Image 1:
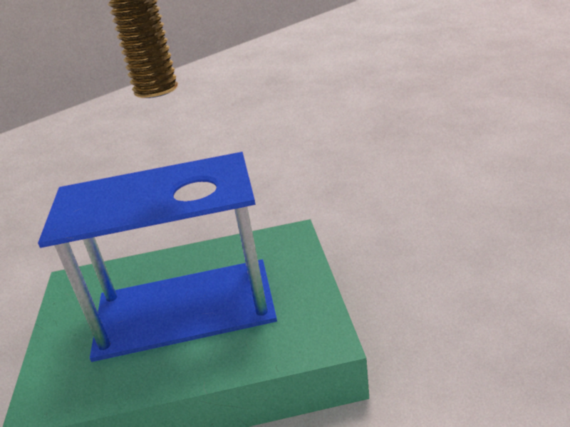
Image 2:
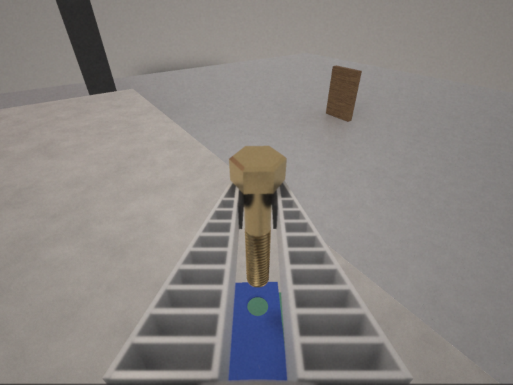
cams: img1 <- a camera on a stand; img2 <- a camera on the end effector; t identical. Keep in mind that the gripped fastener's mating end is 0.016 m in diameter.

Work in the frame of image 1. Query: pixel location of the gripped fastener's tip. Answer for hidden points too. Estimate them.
(156, 90)

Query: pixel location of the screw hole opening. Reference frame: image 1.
(194, 187)

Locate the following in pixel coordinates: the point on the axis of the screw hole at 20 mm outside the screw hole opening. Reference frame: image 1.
(182, 140)

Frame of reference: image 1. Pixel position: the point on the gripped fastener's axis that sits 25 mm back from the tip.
(136, 16)

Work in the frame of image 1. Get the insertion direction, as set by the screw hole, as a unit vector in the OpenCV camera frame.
[0.13, 0.84, 0.52]

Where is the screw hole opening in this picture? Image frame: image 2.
(257, 305)

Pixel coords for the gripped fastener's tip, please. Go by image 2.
(257, 278)

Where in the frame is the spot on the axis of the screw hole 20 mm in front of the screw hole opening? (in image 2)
(257, 290)

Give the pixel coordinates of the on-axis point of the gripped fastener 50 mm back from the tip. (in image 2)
(257, 225)

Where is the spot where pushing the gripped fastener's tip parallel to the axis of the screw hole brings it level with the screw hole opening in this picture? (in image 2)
(257, 310)

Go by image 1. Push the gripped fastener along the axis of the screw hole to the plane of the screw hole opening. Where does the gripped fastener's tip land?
(182, 189)

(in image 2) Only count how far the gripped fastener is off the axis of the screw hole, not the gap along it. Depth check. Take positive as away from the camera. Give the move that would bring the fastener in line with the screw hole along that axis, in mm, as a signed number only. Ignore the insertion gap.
+4.5

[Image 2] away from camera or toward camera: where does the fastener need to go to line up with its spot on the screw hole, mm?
away from camera, 4.5 mm
